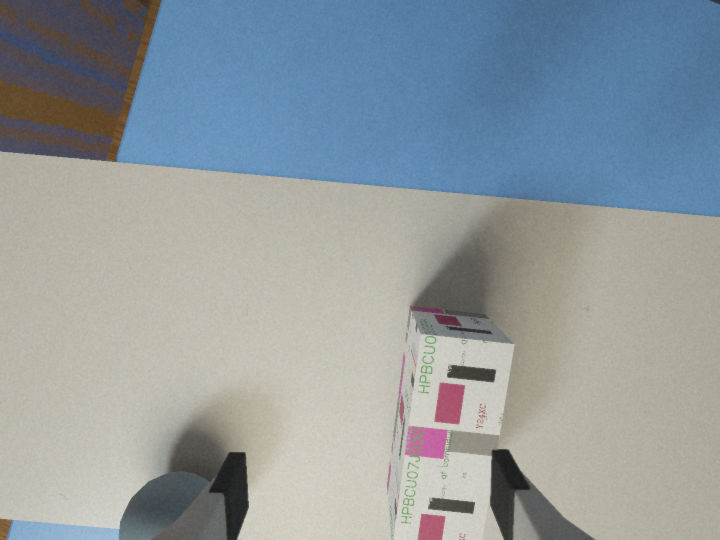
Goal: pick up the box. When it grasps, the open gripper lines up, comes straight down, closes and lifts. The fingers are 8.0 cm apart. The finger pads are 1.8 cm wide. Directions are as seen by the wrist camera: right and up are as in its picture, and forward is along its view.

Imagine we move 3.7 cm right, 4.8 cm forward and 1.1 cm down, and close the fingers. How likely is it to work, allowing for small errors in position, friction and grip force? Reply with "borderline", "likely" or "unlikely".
unlikely

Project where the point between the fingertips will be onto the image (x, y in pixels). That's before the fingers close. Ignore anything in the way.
(454, 456)

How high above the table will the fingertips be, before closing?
5.4 cm

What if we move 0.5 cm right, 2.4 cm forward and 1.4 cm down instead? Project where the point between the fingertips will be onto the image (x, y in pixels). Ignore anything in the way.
(380, 490)

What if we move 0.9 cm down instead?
(368, 507)
